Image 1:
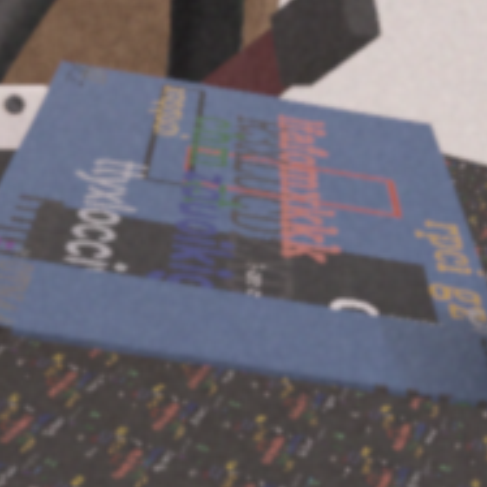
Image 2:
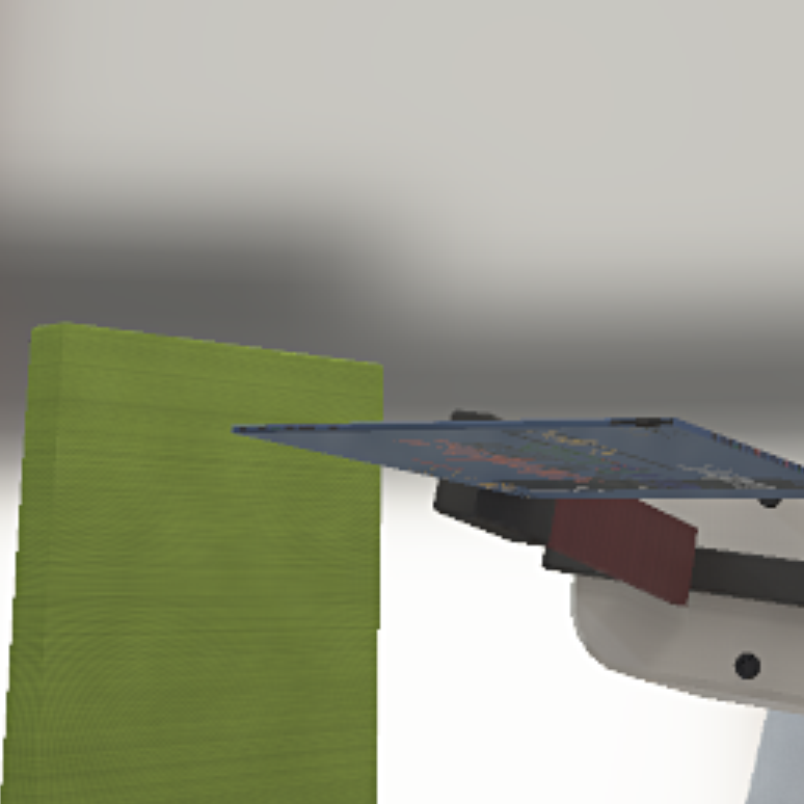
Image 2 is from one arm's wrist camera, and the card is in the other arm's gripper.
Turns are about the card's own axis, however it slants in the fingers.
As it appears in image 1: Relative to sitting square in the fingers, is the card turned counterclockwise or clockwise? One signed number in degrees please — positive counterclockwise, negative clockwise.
-6

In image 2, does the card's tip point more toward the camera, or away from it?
toward

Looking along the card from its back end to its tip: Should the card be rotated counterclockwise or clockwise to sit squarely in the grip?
counterclockwise

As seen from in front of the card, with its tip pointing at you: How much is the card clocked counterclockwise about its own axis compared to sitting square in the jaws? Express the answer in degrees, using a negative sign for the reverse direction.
6
